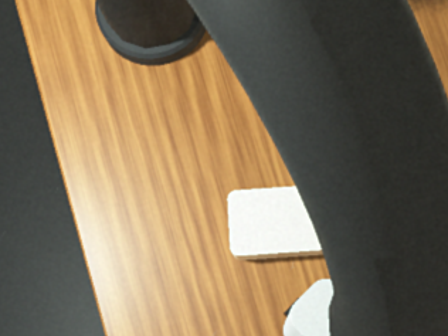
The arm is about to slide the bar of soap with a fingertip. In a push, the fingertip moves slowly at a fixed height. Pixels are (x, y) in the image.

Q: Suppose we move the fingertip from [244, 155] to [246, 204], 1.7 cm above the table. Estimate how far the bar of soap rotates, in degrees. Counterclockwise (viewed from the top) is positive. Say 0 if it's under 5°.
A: 23
